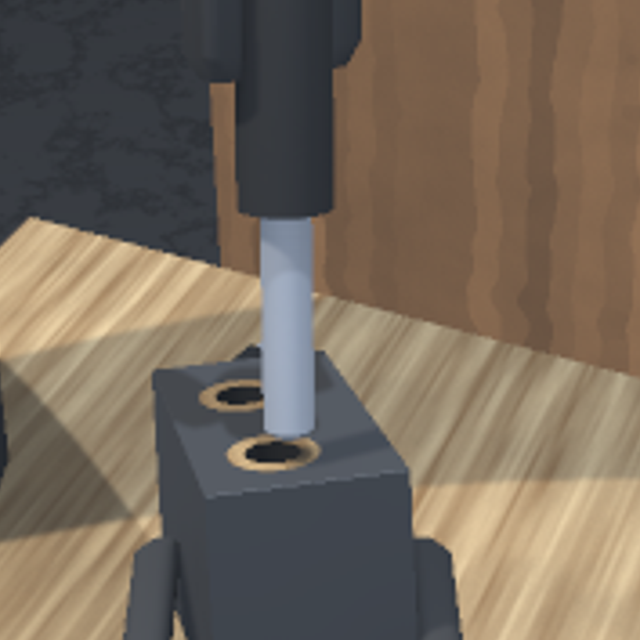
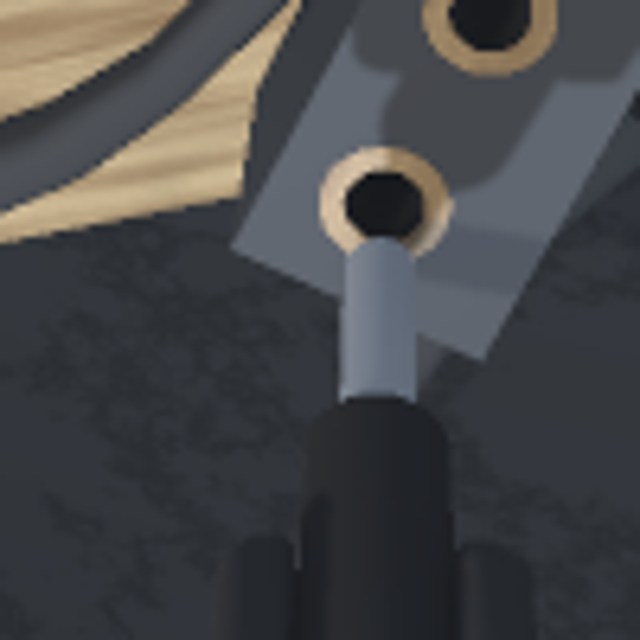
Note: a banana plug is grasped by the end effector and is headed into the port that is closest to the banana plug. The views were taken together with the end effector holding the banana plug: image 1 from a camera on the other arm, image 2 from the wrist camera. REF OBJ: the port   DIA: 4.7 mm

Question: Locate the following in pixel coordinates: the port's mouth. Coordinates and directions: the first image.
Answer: (273, 452)
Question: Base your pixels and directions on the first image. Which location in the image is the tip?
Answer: (289, 434)
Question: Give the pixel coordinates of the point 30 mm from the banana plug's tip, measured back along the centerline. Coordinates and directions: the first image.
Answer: (283, 53)
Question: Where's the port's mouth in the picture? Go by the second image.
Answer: (384, 205)
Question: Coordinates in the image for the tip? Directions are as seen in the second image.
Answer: (381, 262)
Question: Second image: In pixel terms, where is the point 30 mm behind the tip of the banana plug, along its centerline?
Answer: (374, 608)
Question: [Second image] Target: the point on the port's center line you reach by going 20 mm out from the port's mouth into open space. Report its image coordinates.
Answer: (365, 413)
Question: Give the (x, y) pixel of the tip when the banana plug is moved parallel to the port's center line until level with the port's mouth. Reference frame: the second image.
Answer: (383, 241)
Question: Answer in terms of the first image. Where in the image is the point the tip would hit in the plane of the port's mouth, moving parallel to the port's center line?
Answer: (290, 461)
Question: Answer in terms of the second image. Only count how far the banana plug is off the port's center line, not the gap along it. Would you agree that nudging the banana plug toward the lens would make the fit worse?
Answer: No
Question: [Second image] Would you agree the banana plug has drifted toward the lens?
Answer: No
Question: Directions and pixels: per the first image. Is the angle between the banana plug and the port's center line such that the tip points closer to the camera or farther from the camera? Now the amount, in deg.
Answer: closer, 1°
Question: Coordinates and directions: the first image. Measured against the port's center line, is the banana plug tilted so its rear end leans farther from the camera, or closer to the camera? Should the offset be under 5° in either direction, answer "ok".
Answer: ok
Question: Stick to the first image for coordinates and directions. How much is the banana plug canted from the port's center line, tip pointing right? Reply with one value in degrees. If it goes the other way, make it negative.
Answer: -2
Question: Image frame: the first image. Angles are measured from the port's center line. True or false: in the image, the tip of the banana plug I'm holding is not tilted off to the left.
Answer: False
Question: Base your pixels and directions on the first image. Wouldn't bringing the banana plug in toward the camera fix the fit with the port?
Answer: No
